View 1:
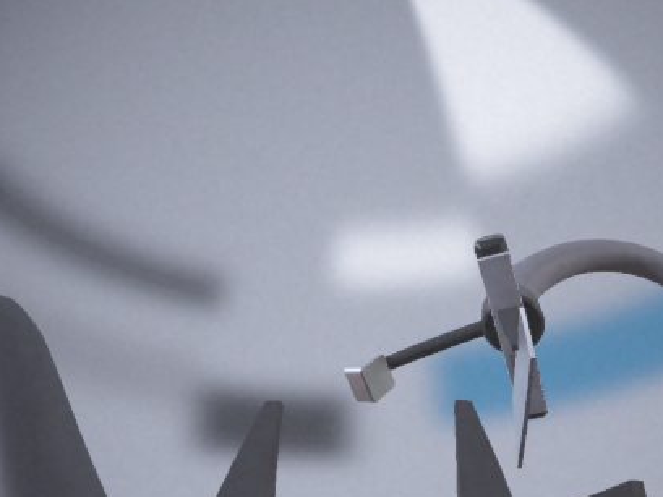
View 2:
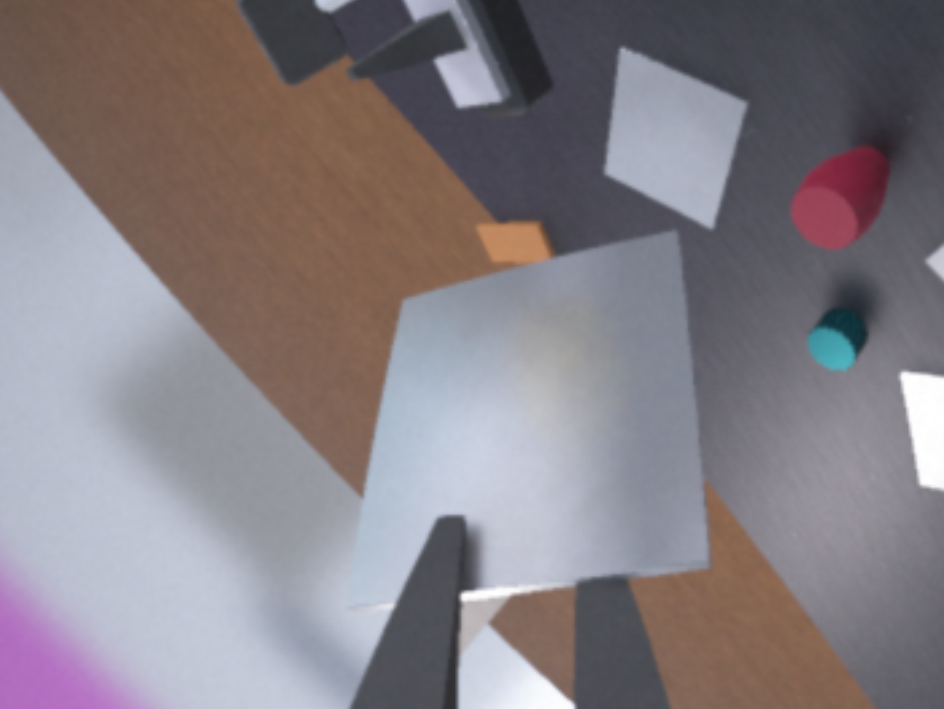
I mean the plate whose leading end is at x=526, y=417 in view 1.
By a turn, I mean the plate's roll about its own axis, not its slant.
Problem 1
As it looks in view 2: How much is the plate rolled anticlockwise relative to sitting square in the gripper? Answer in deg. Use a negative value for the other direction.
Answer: 17
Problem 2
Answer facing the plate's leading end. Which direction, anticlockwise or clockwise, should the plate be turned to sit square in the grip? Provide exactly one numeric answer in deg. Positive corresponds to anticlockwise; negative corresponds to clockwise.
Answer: 17
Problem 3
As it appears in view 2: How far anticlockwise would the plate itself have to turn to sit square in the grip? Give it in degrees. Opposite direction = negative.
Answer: -17
